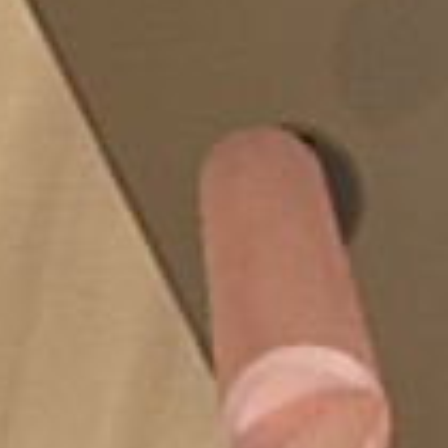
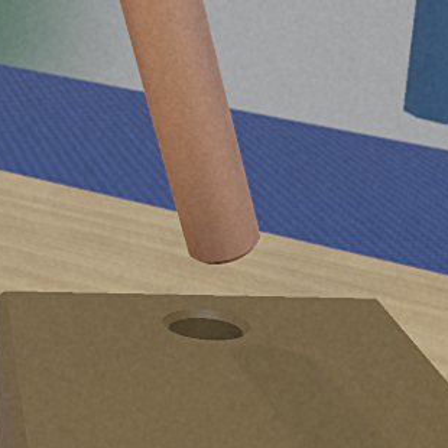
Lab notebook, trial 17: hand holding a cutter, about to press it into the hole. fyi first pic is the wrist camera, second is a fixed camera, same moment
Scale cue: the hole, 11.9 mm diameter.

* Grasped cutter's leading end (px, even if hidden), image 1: (260, 183)
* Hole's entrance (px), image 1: (292, 196)
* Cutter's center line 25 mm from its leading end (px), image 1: (278, 277)
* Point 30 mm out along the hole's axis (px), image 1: (213, 220)
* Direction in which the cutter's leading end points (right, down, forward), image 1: [0.01, -0.09, 1.00]
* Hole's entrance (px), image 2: (206, 324)
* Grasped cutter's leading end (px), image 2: (225, 249)
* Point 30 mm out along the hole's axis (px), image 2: (223, 135)
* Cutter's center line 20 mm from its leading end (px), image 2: (195, 131)
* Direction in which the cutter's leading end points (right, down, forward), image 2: [0.24, 0.83, 0.51]
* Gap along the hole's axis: 12.6 mm
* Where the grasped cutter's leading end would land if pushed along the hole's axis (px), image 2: (218, 326)
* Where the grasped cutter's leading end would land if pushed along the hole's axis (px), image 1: (291, 175)

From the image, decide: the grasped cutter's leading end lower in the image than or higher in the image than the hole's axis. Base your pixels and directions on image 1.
Higher

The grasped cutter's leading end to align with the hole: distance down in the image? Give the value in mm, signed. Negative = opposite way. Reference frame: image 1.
1.9

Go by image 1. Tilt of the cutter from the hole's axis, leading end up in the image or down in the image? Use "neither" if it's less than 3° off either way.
Up

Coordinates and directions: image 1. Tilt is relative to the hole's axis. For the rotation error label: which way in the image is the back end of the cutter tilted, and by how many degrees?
Right, 16°

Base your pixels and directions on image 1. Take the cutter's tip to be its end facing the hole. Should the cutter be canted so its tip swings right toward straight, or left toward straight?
Right
